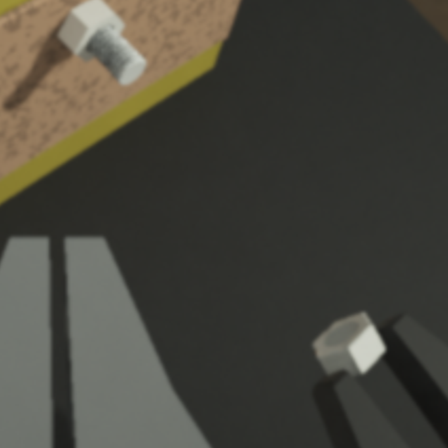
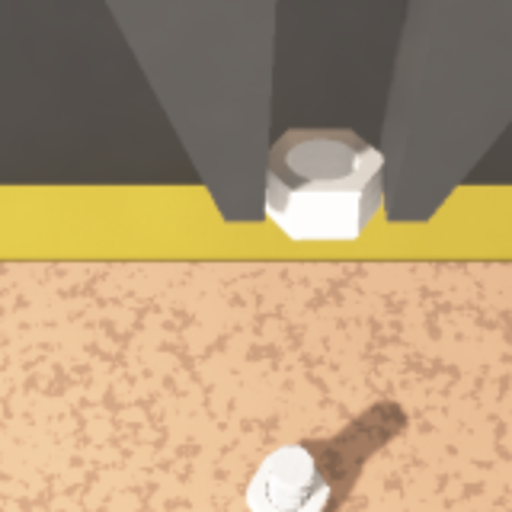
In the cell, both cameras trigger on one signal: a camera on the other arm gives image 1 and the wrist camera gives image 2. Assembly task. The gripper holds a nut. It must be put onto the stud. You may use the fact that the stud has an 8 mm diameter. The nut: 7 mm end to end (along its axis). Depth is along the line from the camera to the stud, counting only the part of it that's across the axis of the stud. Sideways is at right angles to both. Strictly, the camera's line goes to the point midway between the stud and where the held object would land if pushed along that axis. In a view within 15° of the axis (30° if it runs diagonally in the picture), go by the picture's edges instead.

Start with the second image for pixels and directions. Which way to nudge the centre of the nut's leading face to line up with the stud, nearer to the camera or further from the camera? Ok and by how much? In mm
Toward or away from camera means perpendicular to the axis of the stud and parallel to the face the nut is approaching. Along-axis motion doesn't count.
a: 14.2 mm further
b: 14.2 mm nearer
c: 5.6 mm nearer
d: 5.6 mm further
c
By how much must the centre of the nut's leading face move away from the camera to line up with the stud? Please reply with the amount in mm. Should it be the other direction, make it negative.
-5.6
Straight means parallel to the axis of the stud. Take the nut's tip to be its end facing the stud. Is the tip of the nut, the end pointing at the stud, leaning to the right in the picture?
Yes
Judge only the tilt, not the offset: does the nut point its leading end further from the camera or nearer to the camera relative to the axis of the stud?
nearer
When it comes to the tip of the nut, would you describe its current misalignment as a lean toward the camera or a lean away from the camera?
Toward
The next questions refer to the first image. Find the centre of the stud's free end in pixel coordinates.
[133, 72]
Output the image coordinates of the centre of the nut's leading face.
[341, 333]
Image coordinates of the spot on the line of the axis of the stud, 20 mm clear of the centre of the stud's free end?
[192, 136]
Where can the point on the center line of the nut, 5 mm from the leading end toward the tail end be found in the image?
[351, 352]
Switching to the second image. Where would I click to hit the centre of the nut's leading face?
[320, 206]
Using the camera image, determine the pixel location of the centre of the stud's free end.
[291, 465]
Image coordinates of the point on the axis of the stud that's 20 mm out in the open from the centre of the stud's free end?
[297, 419]
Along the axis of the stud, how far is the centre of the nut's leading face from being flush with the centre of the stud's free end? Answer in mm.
71.9 mm
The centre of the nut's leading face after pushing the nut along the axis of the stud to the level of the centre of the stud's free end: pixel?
[292, 435]
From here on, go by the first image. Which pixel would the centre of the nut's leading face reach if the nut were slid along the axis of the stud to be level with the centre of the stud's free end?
[129, 87]
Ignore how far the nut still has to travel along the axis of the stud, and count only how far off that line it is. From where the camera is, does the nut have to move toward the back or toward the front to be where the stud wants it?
front
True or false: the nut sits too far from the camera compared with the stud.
True
